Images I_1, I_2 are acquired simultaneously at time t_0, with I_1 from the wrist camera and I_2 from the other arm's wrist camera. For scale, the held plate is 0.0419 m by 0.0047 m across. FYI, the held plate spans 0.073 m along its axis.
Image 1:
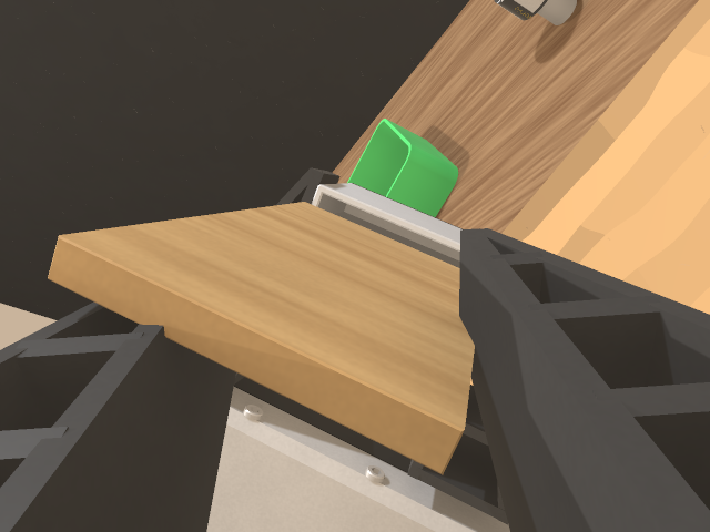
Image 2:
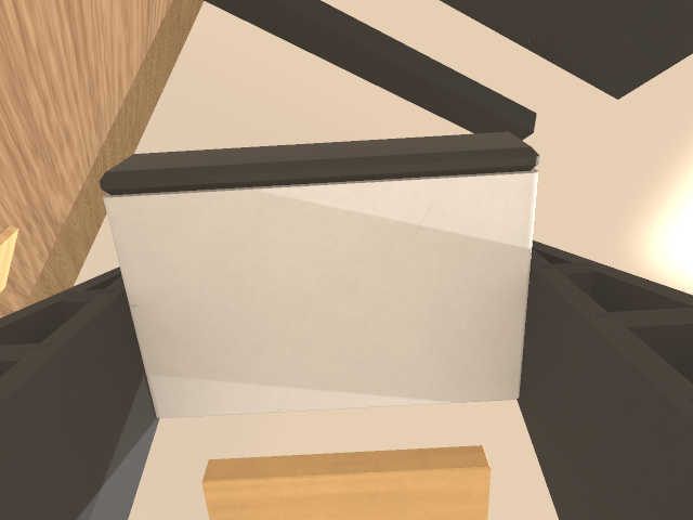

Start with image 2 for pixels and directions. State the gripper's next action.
It's lined up and straight, so push it straight in.
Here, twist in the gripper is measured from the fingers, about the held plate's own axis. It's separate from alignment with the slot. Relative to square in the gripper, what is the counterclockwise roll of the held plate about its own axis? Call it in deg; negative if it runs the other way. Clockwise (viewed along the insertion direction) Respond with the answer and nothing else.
-26
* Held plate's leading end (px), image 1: (387, 248)
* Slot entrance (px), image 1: (399, 241)
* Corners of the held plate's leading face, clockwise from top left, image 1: (304, 201), (483, 278), (473, 298), (297, 221)
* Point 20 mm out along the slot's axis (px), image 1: (383, 252)
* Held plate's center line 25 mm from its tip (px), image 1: (360, 266)
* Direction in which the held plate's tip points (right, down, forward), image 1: [0.24, -0.15, 0.96]
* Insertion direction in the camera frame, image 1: [0.24, -0.15, 0.96]
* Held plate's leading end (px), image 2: (345, 462)
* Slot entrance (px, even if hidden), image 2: (337, 386)
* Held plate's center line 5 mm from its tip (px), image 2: (347, 488)
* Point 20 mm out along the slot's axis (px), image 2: (345, 494)
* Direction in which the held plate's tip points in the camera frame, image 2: [-0.06, -0.91, -0.40]
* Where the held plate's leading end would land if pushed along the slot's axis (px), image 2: (339, 387)
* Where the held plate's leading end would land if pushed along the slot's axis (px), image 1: (397, 241)
